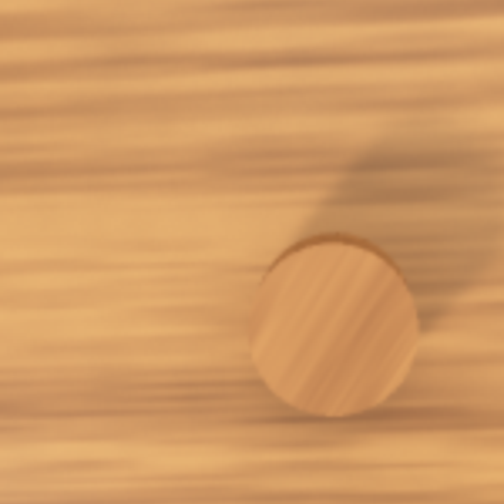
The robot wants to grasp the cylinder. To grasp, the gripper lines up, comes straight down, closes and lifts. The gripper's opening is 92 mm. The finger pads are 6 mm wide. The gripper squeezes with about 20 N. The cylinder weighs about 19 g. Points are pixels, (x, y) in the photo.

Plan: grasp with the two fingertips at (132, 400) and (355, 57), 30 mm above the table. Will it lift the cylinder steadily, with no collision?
No.
